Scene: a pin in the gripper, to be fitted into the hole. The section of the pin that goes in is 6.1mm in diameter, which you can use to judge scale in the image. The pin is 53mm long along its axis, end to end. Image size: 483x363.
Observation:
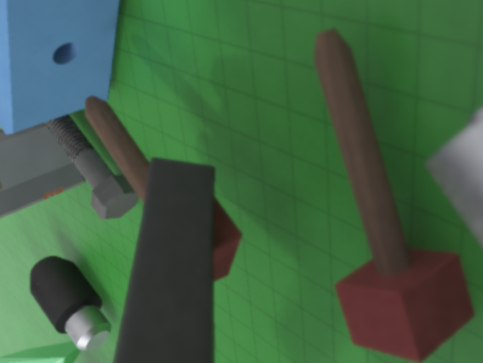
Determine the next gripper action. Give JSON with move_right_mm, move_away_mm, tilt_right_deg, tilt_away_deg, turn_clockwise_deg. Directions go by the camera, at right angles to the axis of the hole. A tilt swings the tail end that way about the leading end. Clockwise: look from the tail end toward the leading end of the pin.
{"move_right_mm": 2.0, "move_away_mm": -4.0, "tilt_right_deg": 3, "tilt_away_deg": 6, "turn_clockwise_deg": 0}
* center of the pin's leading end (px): (90, 100)
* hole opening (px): (65, 53)
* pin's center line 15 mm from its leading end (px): (119, 143)
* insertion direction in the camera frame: [-0.61, -0.72, 0.33]
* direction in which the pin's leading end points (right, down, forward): [-0.56, -0.71, 0.43]
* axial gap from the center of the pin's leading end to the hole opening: 11.9 mm
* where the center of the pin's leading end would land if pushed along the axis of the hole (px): (65, 67)
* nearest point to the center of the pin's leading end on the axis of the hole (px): (91, 87)
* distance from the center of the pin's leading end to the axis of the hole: 4.5 mm
